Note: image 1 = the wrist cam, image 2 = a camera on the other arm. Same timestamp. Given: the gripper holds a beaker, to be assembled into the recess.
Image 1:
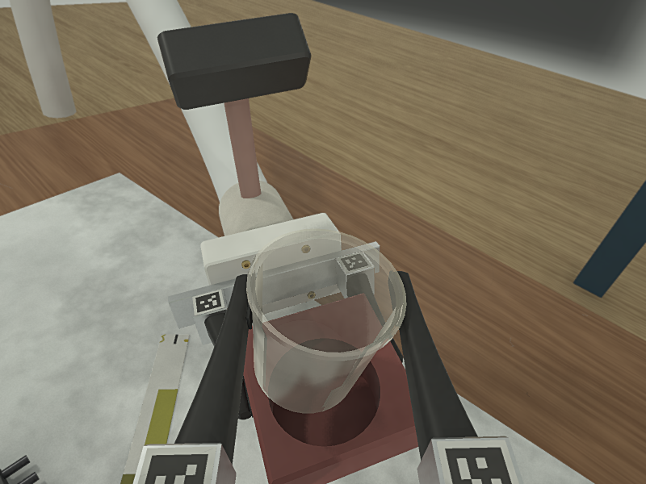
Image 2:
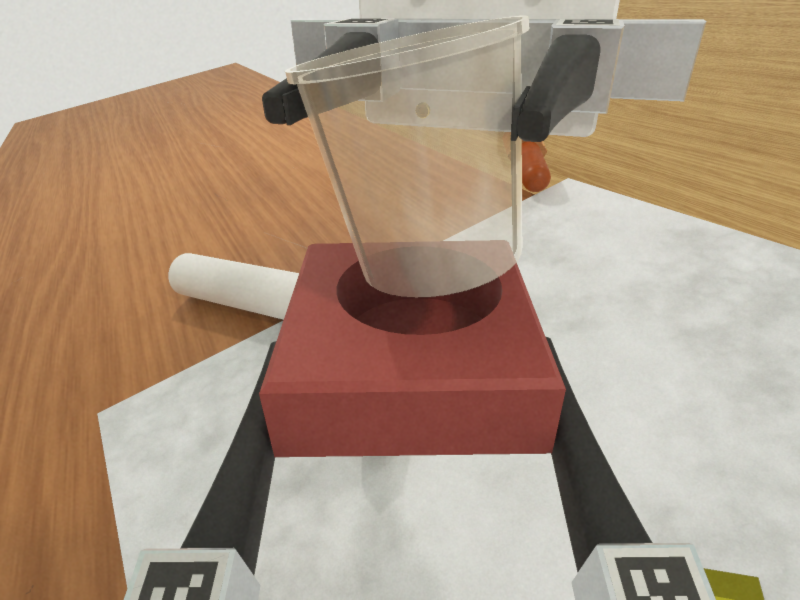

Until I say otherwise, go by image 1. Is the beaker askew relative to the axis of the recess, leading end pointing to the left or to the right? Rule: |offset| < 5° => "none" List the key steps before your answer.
Leading end at [305, 362]
30 mm back along its center line: [319, 316]
If it were straight, that would be at [301, 315]
The difference has a component of 17.2 px to the right
At about 3.12 px/mm, that's 17.2 / 3.12 = 5.5 mm
Its rear end leans asin(5.5 / 30) = 11° that way, so its leading end points to the left
Answer: left

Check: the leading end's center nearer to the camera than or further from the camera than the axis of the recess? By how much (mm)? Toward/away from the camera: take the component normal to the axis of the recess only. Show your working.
Image 1: leading end at [305, 362], recess at [324, 387]
Image 2: leading end at [440, 255], recess at [418, 284]
Let g be the gap along the axis, d the offset away from image 1's camera, and s the offset to the right in image 1
s ≈ -6.6 mm
In image 1 it looks 8.8 mm out along the axis: 0.43 g + 0.9 d + 0.04 s = 8.8
In image 2 it looks 6.9 mm out along the axis: 0.85 g - 0.51 d + 0.13 s = 6.9
Solving: g = 11.8 mm, d = 4.4 mm
Answer: 4.4 mm further
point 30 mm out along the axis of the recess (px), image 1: [323, 345]
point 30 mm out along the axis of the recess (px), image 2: [418, 173]
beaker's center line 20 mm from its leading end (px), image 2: [426, 174]
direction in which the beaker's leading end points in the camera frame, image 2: [0.20, 0.85, 0.49]
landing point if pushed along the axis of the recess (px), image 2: [439, 296]
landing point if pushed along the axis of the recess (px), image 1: [306, 377]

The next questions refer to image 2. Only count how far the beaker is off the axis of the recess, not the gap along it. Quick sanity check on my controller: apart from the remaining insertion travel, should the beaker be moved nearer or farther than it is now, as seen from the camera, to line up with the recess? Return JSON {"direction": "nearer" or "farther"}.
{"direction": "farther"}
